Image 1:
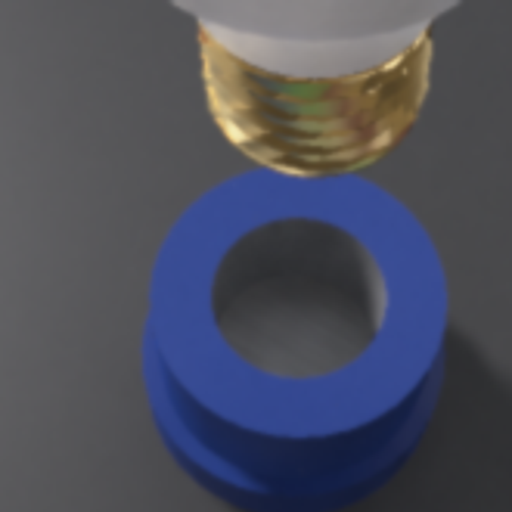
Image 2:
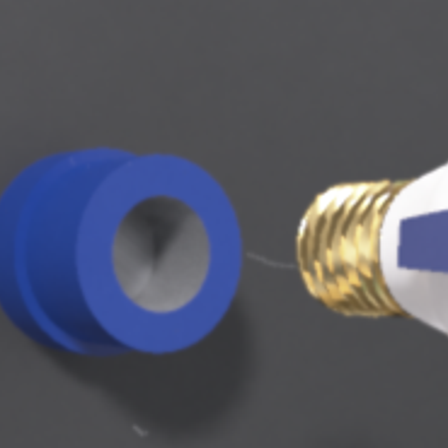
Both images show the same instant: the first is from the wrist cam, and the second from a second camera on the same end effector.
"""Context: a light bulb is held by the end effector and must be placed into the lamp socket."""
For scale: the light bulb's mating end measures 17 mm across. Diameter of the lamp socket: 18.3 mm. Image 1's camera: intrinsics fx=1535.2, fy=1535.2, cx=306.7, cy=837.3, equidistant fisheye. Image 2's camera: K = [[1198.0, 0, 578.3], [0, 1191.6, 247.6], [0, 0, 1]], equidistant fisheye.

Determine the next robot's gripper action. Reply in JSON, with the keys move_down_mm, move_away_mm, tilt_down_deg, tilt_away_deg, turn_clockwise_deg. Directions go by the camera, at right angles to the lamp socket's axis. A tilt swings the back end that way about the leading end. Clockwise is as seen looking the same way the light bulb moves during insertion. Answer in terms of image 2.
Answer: {"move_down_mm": 1.1, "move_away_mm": 0.0, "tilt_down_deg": 0, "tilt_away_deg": 2, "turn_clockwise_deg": 0}
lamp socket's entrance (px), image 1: (298, 296)
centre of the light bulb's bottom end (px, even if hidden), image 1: (316, 88)
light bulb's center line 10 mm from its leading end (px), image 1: (315, 24)
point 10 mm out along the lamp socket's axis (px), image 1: (301, 261)
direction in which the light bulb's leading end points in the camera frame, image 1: [0.01, 0.01, 1.00]
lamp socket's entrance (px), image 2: (162, 253)
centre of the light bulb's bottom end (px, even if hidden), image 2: (345, 249)
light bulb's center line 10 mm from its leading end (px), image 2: (396, 249)
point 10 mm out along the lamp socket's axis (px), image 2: (197, 254)
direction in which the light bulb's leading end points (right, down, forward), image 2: [-0.76, 0.00, 0.65]
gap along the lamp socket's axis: 0.0441 m
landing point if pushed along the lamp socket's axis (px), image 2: (162, 246)
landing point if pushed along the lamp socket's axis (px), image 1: (298, 286)
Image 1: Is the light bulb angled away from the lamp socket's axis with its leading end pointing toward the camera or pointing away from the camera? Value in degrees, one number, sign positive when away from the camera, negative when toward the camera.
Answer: 0
